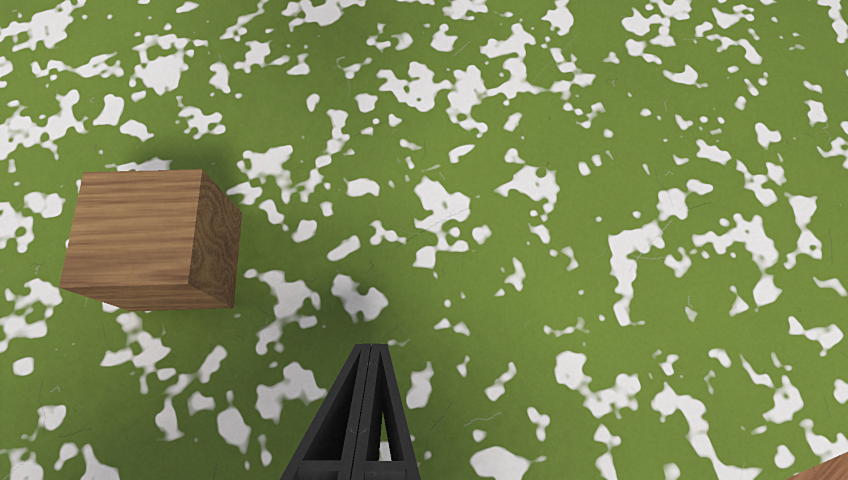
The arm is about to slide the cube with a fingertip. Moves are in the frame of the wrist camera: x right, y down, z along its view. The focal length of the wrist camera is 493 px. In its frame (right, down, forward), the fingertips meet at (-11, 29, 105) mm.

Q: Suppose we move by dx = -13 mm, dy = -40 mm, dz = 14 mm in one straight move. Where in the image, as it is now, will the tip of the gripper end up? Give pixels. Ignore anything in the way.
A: (326, 192)

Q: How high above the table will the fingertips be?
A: 21 mm

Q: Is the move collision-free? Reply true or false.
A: true

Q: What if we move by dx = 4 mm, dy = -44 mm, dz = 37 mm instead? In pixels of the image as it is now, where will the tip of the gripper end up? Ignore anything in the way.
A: (401, 185)

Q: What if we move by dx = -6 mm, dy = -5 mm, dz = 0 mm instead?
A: (345, 351)

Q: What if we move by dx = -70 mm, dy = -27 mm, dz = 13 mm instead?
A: (85, 246)

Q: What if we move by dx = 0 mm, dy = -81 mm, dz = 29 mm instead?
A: (384, 47)

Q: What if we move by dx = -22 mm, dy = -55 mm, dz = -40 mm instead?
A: (172, 37)

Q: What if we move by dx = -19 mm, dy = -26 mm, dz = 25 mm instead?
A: (312, 249)

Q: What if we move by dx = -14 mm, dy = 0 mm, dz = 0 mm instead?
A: (307, 375)
